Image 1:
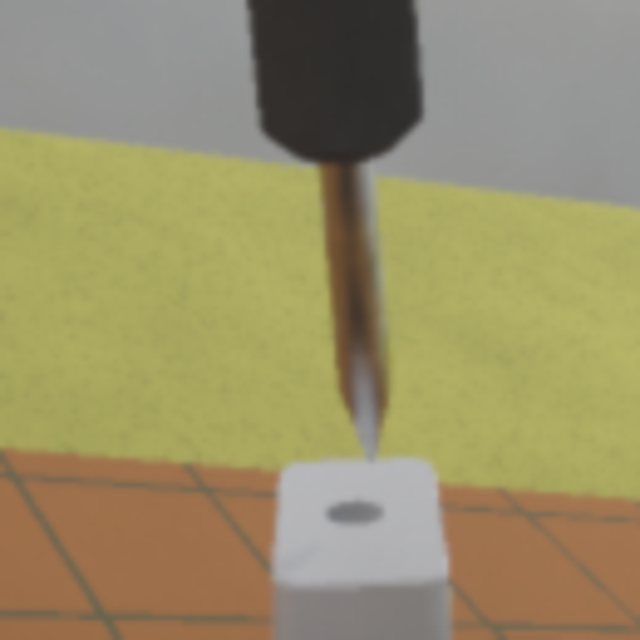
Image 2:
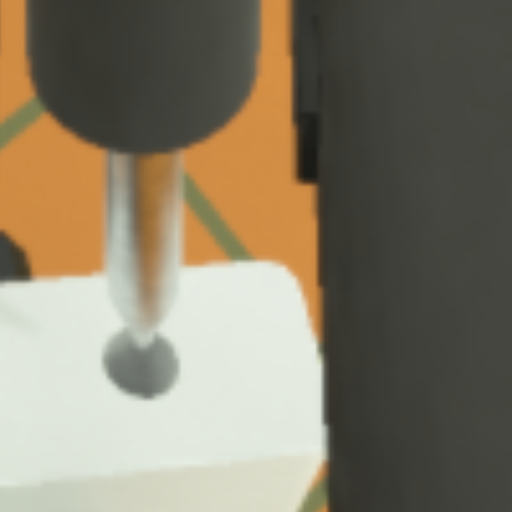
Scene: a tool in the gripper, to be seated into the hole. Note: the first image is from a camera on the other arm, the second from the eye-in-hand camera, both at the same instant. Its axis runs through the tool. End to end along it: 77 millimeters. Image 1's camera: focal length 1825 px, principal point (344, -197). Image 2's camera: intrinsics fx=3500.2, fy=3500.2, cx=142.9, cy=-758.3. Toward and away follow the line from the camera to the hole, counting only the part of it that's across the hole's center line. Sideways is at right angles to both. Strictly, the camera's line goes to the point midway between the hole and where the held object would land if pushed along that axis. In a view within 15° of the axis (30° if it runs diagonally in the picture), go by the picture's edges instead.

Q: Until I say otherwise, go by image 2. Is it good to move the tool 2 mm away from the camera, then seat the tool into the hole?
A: No. Swing the tool's tail end 12° right and 5° away from the camera, pivoting on its tip. Then make that move, and push it straight in.
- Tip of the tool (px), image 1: (371, 459)
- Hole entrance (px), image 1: (355, 512)
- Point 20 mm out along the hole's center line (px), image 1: (346, 251)
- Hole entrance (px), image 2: (141, 362)
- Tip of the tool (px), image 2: (143, 345)
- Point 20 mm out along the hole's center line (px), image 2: (225, 170)
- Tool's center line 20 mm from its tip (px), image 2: (143, 143)
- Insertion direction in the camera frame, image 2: [-0.23, 0.73, 0.65]
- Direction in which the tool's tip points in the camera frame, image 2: [0.00, 0.74, 0.67]
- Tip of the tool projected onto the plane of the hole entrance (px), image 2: (125, 386)
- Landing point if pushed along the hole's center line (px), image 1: (373, 518)
